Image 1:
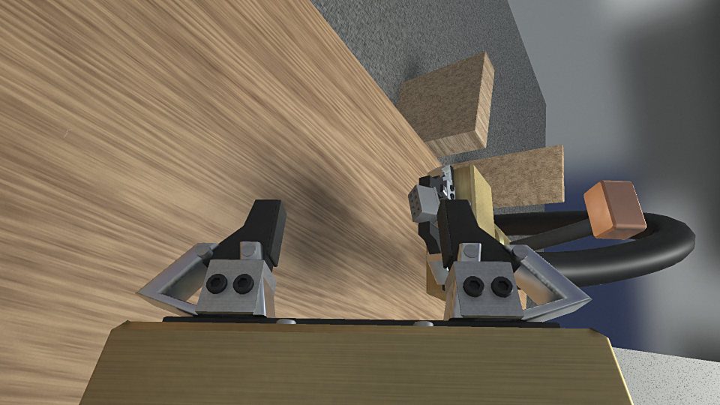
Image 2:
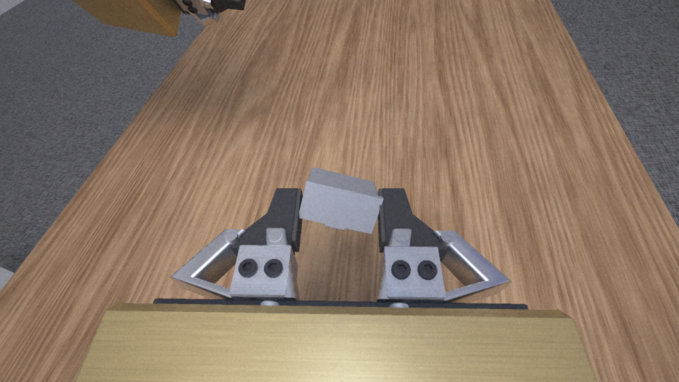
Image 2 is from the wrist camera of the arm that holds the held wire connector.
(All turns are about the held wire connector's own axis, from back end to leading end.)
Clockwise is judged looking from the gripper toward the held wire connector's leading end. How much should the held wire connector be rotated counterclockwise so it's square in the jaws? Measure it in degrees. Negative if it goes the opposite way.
15.4
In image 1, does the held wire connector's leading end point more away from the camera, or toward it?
toward
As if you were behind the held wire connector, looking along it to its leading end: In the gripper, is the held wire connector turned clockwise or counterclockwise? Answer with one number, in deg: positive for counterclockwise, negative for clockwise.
-15.4
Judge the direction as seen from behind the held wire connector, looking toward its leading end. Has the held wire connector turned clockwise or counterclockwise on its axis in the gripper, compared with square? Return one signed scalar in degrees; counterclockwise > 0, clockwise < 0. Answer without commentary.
-15.4
